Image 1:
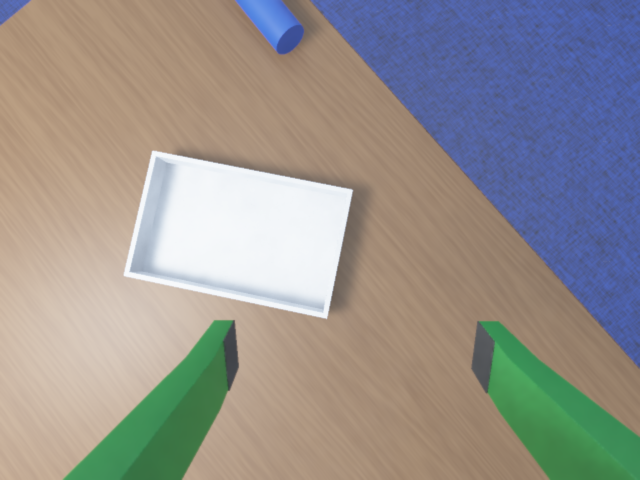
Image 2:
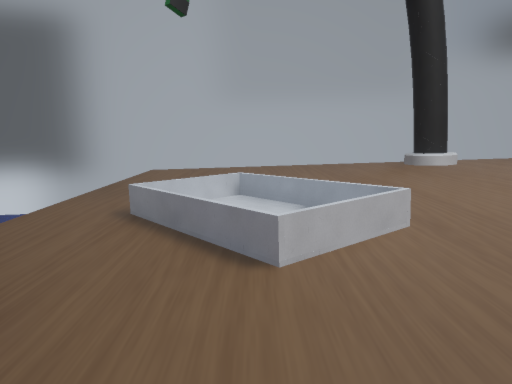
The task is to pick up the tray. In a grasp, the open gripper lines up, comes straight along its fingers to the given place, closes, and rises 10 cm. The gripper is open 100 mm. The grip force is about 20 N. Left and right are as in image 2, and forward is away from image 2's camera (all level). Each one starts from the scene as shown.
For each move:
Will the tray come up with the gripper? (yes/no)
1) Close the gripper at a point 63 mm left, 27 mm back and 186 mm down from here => yes
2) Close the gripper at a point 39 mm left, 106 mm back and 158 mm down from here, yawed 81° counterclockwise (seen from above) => no
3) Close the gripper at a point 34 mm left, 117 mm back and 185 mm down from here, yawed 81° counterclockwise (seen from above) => yes
